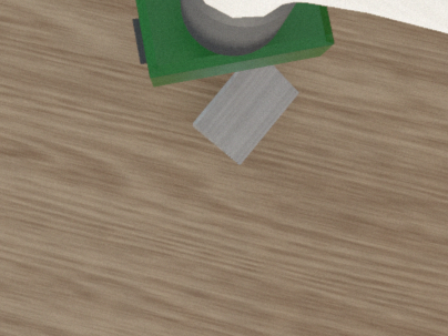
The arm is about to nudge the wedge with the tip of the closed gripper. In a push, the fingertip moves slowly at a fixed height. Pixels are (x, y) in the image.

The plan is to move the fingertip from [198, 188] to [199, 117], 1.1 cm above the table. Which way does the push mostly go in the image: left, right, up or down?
up

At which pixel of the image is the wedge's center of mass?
[240, 102]

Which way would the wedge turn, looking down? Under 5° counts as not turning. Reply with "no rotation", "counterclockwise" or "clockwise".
clockwise
